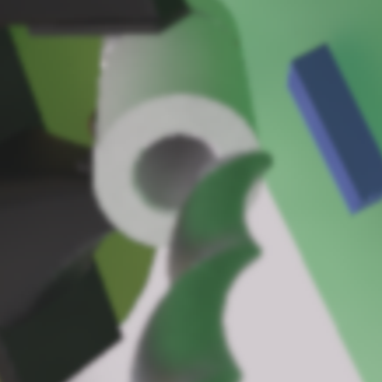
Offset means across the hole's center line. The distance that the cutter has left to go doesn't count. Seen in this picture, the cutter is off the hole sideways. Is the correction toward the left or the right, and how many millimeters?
Toward the left, 4.8 mm
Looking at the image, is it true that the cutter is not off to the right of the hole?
No
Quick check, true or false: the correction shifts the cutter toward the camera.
False
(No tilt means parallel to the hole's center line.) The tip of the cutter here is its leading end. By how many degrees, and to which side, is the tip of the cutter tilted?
8° to the right
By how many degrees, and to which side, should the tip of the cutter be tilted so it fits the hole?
8° to the left
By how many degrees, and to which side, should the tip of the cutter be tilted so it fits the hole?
8° to the left
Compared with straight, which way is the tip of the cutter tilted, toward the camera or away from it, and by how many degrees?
Away from the camera, 5°
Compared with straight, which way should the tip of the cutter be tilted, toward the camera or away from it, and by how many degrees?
Toward the camera, 5°
